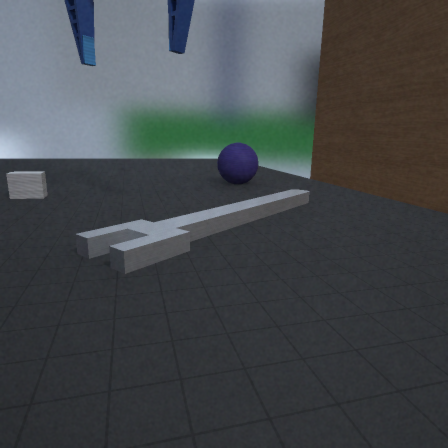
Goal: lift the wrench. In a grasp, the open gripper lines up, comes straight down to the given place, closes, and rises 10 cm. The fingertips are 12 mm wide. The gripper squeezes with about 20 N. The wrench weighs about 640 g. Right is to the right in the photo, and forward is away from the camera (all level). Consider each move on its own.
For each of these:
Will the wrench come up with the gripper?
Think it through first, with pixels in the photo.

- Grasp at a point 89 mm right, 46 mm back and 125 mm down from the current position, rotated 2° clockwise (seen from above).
Open fingertips: (181, 206) and (286, 225)
Their height above the table: 9 mm
Way in: clear.
The fingers overlap it by 4 mm from their tips.
Width at the pads: 21 mm
Once gripped, the pads press on it head-on.
Weight: about 640 g
Center of mass: (226, 216), 1 mm horizontally from the middle of where it's gripped
The pads can hold that.
Answer: Yes.

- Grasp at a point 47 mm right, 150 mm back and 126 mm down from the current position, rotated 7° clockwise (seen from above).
Open fingertips: (100, 240) and (228, 289)
Their height above the table: 7 mm
Way in: a finger hits the wrench at (90, 234).
Answer: No.

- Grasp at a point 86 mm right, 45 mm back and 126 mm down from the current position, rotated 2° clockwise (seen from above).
Open fingertips: (179, 208) and (282, 226)
Their height above the table: 7 mm
Way in: clear.
The fingers overlap it by 6 mm from their tips.
Width at the pads: 21 mm
Once gripped, the pads press on it head-on.
Weight: about 640 g
Center of mass: (226, 216), 1 mm horizontally from the middle of where it's gripped
The pads can hold that.
Answer: Yes.

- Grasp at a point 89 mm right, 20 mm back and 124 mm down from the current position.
Open fingertips: (184, 201) and (282, 216)
Their height above the table: 9 mm
Way in: clear.
The fingers overlap it by 4 mm from their tips.
Width at the pads: 21 mm
Once gripped, the pads press on it head-on.
Weight: about 640 g
Center of mass: (226, 216), 21 mm horizontally from the middle of where it's gripped
The pads can hold that.
Answer: Yes.
